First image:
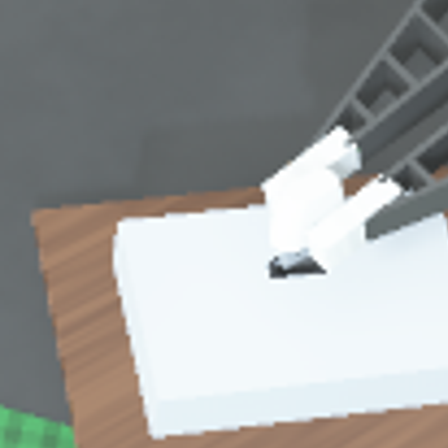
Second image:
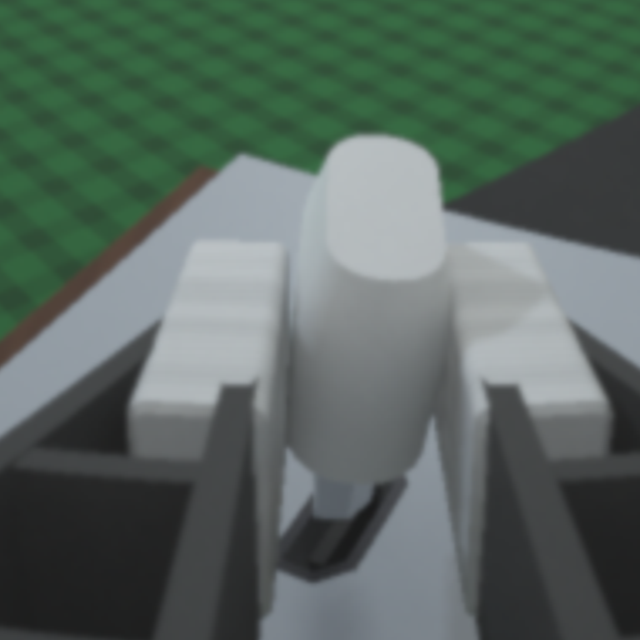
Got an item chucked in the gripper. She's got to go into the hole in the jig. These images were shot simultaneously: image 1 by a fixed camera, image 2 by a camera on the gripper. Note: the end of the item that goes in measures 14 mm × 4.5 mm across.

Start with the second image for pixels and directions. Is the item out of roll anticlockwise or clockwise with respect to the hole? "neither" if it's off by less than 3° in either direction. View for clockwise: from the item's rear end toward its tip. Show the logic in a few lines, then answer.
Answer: Across its tip, its midline runs from (314, 452) to (368, 456)
Matched to the hole, that would run from (317, 443) to (366, 465)
So it's rolled about 26° anticlockwise
Answer: anticlockwise
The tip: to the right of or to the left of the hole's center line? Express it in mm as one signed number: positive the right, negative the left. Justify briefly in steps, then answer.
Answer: Tip at (341, 454), hole at (345, 512)
Gap along the axis ≈ 7.0 mm
Pushed straight in, it lands at (341, 505)
Its miss has a component of 4.1 px to the left
Scale that way ≈ 11.68 px/mm
Offset = 4.1 / 11.68 = 0.4 mm
Answer: -0.4
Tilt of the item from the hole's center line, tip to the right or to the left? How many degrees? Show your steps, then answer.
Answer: Tip at (341, 454)
20 mm back along its center line: (370, 283)
If it were straight, that would be at (342, 272)
The difference has a component of 28.7 px to the right
At about 13.99 px/mm, that's 28.7 / 13.99 = 2.1 mm
Its rear end leans asin(2.1 / 20) = 6° that way, so its tip points to the left
Answer: left, 6°
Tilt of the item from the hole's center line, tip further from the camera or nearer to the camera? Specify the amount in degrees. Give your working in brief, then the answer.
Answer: If it were straight, the item would be seen about 42° from end-on
It's seen about 39° from end-on
Its rear end leans 42 - 39 = 3° nearer to the camera, so its tip points further from the camera
Answer: further, 3°
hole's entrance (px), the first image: (297, 265)
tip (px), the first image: (299, 253)
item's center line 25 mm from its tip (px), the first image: (310, 192)
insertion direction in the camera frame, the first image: [-0.05, 0.59, 0.81]
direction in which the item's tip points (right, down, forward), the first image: [-0.04, 0.68, 0.73]
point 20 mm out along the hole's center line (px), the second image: (346, 349)
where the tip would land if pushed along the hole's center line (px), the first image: (295, 267)
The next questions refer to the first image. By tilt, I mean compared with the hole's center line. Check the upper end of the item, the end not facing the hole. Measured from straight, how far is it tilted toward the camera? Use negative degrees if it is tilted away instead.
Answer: -6°
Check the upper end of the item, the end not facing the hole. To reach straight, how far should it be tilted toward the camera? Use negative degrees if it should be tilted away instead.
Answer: 6°
